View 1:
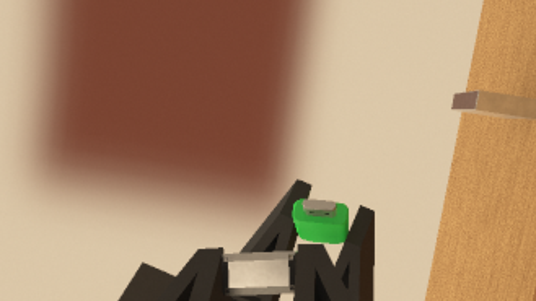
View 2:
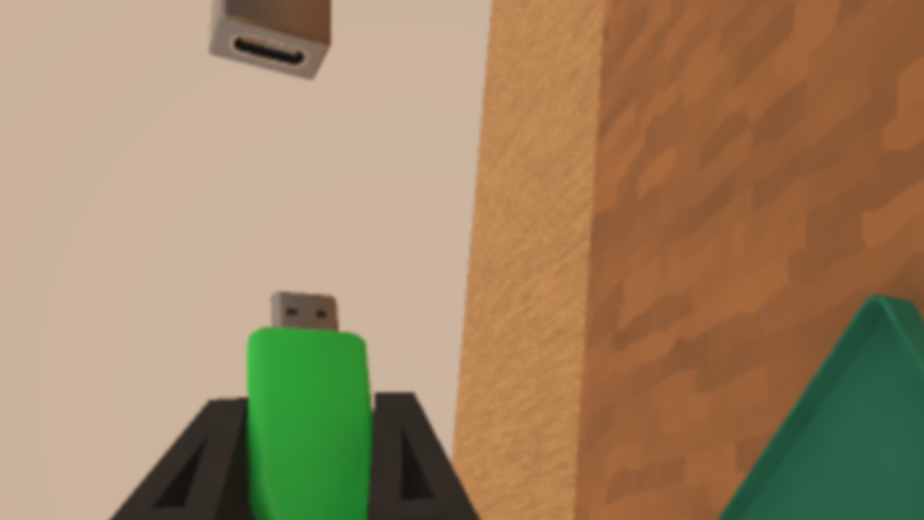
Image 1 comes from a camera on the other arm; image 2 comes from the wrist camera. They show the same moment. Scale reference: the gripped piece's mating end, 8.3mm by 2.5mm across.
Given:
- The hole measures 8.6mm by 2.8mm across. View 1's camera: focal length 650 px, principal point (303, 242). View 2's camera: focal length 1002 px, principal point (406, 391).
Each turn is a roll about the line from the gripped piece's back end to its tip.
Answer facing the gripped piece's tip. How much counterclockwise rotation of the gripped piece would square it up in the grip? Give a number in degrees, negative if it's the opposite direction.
-17

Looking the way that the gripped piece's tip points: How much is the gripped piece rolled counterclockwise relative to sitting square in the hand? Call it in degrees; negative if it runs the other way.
-17
